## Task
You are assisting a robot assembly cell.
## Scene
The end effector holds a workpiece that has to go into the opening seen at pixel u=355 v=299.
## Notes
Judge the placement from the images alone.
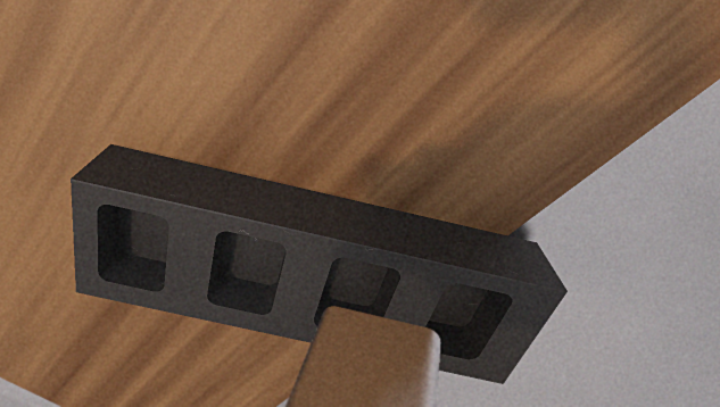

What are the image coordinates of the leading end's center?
[376, 378]
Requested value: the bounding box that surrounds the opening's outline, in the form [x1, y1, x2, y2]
[311, 255, 403, 339]
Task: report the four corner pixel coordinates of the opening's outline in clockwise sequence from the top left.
[334, 255], [403, 270], [374, 339], [311, 325]
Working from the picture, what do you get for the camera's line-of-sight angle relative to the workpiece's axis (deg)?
52 degrees
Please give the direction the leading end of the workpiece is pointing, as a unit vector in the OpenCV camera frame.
[0.31, -0.37, 0.87]
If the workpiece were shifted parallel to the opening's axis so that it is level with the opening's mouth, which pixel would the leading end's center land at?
[365, 212]
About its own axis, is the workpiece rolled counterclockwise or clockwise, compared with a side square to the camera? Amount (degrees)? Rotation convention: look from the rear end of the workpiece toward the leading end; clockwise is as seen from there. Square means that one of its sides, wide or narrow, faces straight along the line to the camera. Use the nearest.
counterclockwise, 6 degrees
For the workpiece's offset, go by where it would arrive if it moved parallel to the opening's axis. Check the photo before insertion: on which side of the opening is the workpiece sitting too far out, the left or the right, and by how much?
The right, 3.7 mm
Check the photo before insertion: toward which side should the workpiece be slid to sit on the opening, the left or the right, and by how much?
The left, 3.7 mm
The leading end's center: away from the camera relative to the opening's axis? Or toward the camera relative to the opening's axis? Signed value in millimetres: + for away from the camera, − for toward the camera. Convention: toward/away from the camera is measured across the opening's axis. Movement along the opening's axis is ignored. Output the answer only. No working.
-30.7
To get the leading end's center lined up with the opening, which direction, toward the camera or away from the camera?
away
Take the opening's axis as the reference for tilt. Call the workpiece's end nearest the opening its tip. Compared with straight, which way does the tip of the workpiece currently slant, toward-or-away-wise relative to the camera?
Away from the camera
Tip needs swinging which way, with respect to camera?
Toward the camera.
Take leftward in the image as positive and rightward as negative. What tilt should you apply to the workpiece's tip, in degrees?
14°
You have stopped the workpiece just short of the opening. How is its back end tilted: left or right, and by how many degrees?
Left, 14°
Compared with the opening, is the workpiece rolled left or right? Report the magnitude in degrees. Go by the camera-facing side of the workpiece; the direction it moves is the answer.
left, 14 degrees
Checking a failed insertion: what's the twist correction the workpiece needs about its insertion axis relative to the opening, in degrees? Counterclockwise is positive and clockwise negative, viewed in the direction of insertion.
-14°
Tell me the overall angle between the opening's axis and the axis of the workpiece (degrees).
15 degrees
